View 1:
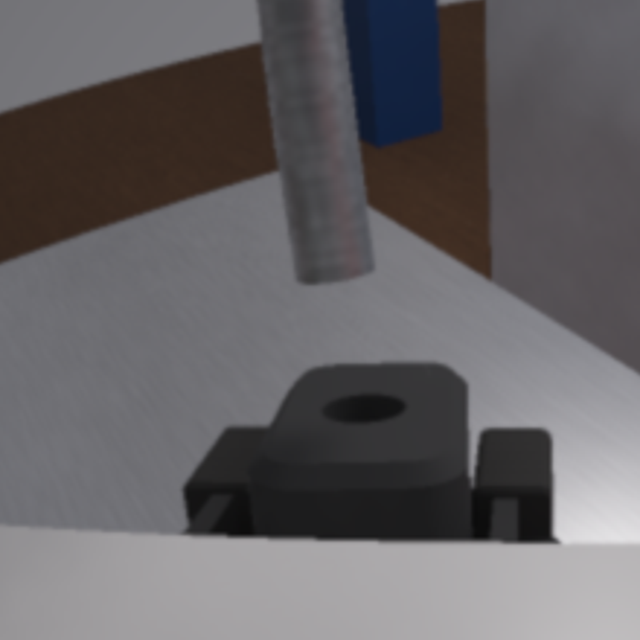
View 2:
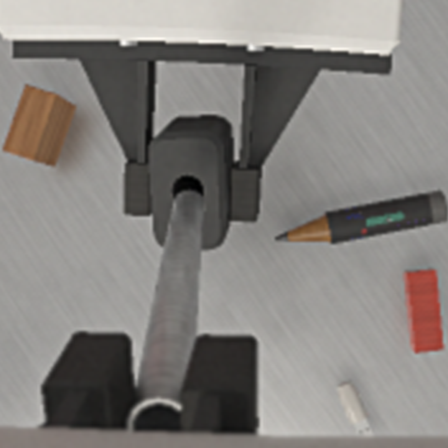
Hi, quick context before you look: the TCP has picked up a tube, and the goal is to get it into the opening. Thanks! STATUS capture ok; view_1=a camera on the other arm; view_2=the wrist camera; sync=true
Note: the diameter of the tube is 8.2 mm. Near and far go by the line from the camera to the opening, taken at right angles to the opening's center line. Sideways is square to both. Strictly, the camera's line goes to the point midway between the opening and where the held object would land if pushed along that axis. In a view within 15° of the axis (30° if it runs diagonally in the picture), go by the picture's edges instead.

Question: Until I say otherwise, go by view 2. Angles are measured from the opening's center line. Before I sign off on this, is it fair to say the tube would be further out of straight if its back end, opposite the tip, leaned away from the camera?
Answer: No
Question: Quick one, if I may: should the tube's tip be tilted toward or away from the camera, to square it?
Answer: Toward
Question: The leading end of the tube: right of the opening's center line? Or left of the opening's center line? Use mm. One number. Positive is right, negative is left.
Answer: 2.2
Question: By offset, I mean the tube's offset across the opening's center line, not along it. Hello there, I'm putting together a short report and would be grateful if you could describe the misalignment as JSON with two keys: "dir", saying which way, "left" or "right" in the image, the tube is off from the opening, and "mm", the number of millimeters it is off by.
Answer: {"dir": "right", "mm": 2.2}
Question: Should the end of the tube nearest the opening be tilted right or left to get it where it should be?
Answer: right
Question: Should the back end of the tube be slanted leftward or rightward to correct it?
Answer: It should be slanted leftward.
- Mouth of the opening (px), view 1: (364, 408)
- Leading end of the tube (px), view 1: (335, 274)
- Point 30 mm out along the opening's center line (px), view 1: (350, 115)
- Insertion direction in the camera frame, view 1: [0.00, 0.95, 0.31]
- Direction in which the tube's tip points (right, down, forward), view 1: [0.10, 0.94, 0.32]
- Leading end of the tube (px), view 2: (189, 205)
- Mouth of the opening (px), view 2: (187, 190)
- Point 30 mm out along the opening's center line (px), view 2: (171, 219)
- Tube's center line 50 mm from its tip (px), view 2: (180, 264)
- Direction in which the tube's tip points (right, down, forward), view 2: [-0.11, -0.34, 0.93]
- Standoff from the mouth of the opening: 14.1 mm
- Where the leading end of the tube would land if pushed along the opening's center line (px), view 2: (195, 192)
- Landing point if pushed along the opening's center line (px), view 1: (344, 406)
